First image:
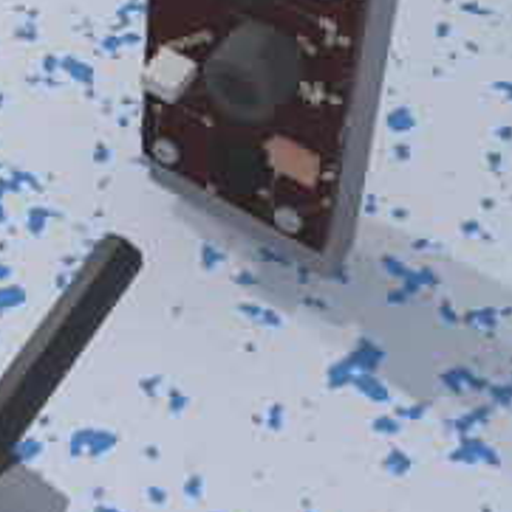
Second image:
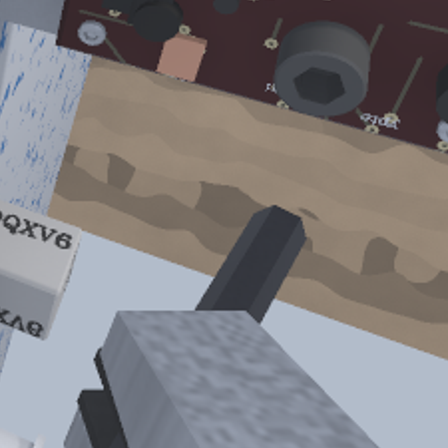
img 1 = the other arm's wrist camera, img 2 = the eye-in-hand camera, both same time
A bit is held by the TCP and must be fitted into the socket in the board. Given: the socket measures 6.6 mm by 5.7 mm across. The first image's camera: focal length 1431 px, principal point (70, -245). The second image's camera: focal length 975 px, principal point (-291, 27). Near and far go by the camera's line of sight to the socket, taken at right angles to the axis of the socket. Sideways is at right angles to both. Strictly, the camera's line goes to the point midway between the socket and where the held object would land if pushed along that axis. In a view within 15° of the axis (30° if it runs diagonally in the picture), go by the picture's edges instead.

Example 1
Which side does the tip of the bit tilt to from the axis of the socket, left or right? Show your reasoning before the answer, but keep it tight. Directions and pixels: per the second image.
Tip at (281, 224)
10 mm back along its center line: (252, 273)
If it were straight, that would be at (271, 282)
The difference has a component of 19.9 px left
At about 10.16 px/mm, that's 19.9 / 10.16 = 2.0 mm
Its back end leans asin(2.0 / 10) = 12° that way, so its tip points right
Answer: right
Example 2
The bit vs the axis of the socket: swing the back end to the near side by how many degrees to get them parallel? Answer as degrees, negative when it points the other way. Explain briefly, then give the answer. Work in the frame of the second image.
Tip at (281, 224)
10 mm back along its center line: (252, 273)
If it were straight, that would be at (271, 282)
The difference has a component of 3.4 px to the near side
At about 6.19 px/mm, that's 3.4 / 6.19 = 0.5 mm
Its back end leans asin(0.5 / 10) = 3° that way, so its tip points to the far side
Answer: -3
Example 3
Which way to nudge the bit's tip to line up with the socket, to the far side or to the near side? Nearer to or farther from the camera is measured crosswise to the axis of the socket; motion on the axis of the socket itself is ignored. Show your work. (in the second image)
The second image: tip at (281, 224), socket at (318, 86)
The first image: tip at (126, 246), socket at (236, 90)
Let g be the gap along the axis, d the offset away from the second image's camera, and s the offset to the right in the second image
s ≈ -1.7 mm
In the second image it looks 17.2 mm out along the axis: 0.58 g + 0.82 d + 0.01 s = 17.2
In the first image it looks 23.5 mm out along the axis: 0.8 g - 0.31 d - 0.51 s = 23.5
Solving: g = 28.6 mm, d = 0.8 mm
Answer: near side
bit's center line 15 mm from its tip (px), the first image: (54, 347)
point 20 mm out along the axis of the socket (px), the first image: (156, 188)
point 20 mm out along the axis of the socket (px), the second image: (305, 176)
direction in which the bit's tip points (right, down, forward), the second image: [0.67, -0.45, 0.59]
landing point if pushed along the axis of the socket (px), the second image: (303, 89)
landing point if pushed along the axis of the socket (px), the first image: (243, 102)
